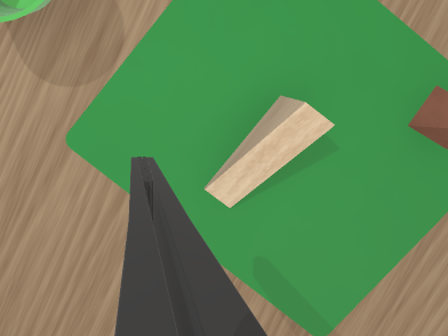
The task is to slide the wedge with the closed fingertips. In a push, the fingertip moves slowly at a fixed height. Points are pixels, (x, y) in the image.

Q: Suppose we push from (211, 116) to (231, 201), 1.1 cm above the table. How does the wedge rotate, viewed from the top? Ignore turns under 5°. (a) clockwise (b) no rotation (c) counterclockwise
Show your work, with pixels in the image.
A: In the image, it goes mostly down.
The center of mass is at (272, 142).
The push's line passes left of the center of mass.
Pushing down, left of the center of mass, turns it counterclockwise.
Answer: c
